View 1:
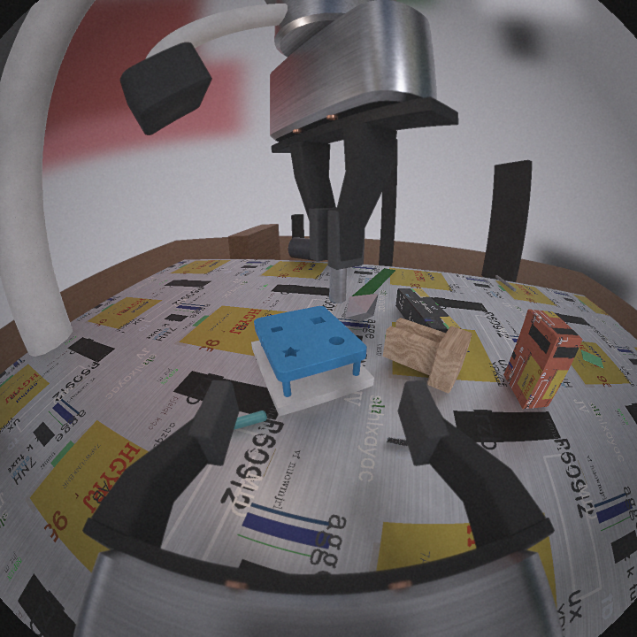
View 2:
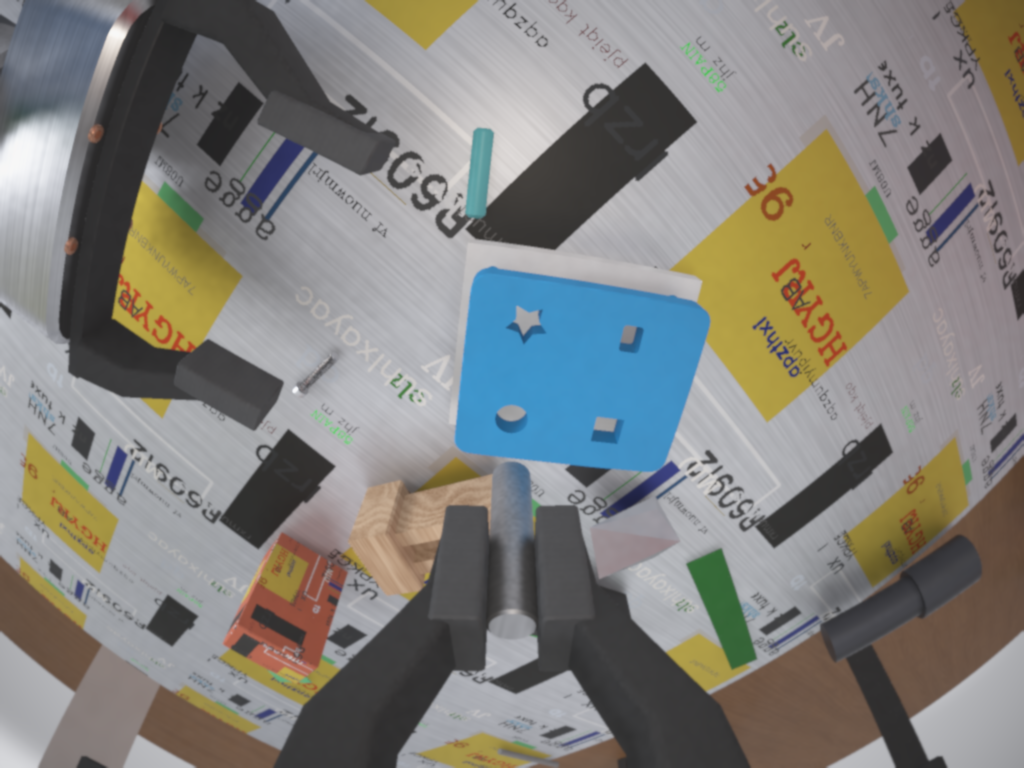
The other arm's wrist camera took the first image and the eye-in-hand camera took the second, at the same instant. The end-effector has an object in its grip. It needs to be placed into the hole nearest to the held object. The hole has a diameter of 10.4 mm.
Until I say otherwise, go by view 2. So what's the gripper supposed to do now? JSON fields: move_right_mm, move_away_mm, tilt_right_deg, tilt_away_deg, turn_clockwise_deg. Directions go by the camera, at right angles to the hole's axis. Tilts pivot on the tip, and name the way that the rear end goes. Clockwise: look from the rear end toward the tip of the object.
{"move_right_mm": 0.0, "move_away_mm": 0.0, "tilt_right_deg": 0, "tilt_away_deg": 0, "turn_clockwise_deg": 0}
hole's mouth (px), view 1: (336, 340)
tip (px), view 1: (337, 300)
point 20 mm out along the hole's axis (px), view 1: (337, 313)
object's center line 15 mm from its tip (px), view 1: (338, 276)
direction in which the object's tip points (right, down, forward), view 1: [0.01, 0.89, 0.46]
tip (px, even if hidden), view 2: (511, 475)
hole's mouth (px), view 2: (511, 419)
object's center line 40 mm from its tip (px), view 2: (512, 592)
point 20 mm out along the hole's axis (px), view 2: (511, 455)
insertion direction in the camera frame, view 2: [0.00, -0.45, 0.89]
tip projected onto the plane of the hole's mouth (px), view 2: (511, 419)
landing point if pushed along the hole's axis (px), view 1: (336, 340)
